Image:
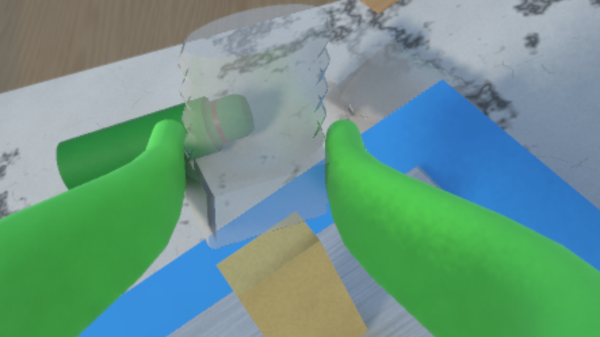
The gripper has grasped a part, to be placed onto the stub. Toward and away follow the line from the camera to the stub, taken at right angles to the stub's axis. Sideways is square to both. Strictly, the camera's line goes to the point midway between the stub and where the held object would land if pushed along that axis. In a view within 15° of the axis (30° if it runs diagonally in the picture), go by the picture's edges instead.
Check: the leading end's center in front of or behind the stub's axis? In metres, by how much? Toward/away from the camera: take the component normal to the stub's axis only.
0.0004 m behind

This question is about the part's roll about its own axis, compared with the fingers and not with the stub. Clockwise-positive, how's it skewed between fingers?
-22°

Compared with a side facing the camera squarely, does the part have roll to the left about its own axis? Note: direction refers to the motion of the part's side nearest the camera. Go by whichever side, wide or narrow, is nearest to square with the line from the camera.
No

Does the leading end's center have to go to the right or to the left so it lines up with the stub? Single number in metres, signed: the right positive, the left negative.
-0.0028

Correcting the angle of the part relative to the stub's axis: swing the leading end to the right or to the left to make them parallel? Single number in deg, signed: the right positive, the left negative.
+19

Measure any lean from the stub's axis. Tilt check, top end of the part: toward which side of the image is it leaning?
Right

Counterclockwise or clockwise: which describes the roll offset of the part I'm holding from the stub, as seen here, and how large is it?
Clockwise, 5°.

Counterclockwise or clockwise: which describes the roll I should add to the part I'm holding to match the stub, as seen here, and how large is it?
Counterclockwise, 5°.
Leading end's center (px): [256, 205]
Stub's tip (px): [267, 252]
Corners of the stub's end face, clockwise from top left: [216, 264], [295, 210], [320, 240], [237, 296]
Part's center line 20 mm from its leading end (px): [256, 130]
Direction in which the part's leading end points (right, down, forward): [0.00, 0.70, 0.72]
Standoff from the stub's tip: 0.0126 m
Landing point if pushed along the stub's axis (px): [278, 244]
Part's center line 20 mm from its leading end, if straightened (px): [215, 136]
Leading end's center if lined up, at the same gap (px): [244, 214]
